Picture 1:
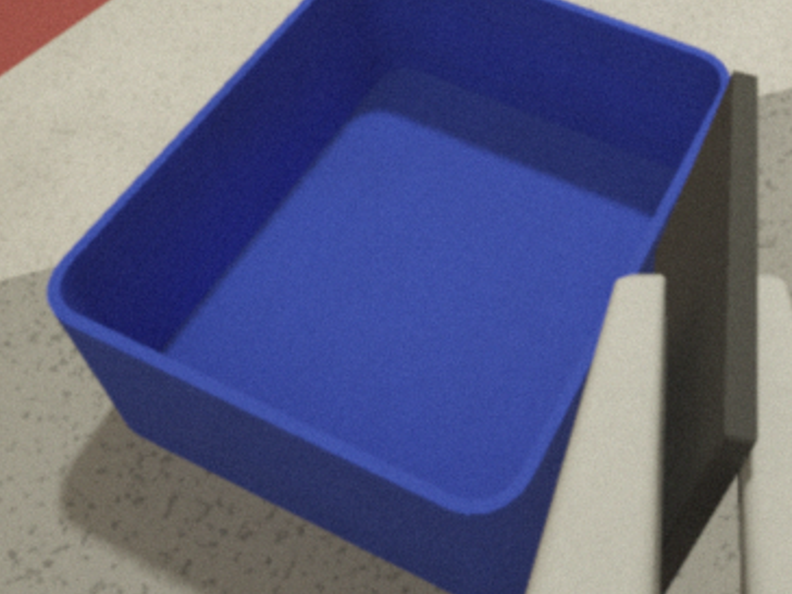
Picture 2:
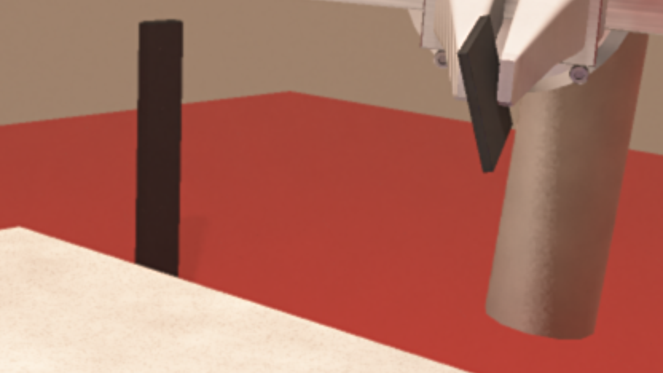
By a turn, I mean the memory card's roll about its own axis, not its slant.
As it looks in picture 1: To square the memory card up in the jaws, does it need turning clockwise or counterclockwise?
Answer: Counterclockwise
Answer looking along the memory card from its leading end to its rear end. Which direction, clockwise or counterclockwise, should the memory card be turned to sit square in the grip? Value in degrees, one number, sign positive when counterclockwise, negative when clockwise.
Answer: -17
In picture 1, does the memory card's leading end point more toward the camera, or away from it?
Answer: Away
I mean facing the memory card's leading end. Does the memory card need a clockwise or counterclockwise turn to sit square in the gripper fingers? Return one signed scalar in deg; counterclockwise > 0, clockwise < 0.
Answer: -17
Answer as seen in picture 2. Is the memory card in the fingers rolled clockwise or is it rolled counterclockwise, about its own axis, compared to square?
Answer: Counterclockwise
